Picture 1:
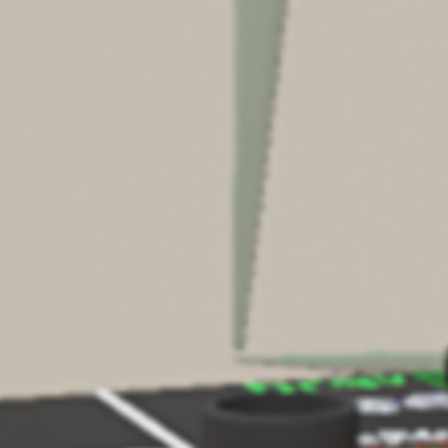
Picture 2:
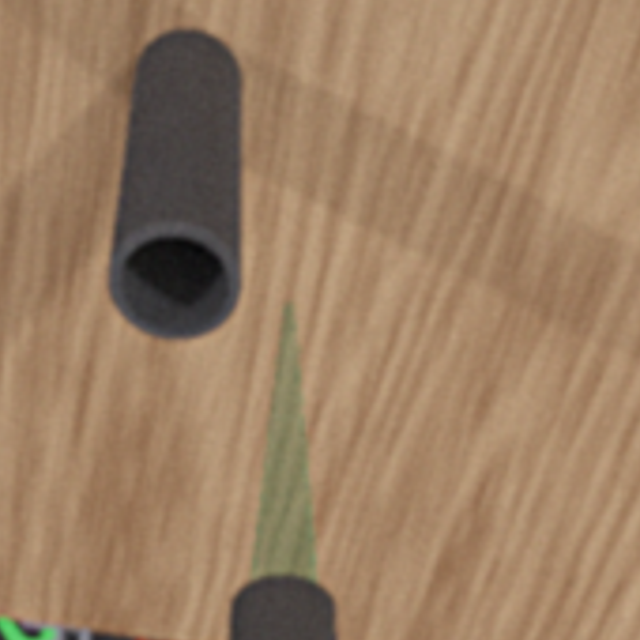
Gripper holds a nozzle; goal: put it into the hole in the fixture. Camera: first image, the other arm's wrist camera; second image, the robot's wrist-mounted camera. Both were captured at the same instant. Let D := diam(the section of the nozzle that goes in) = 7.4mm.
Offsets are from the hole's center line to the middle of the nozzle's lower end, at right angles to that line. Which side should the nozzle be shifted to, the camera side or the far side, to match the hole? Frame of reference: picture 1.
The camera side, 13.8 mm.
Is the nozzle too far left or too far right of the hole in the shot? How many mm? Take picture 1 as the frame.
Left, 4.8 mm
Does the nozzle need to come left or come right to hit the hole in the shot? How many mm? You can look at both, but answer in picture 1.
Right, 4.8 mm
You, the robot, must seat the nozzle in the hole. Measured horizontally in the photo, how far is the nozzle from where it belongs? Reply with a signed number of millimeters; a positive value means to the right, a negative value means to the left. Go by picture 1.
-4.8 mm
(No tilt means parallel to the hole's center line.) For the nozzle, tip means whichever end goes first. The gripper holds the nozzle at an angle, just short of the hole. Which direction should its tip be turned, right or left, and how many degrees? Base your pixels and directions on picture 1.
Right, 4 degrees
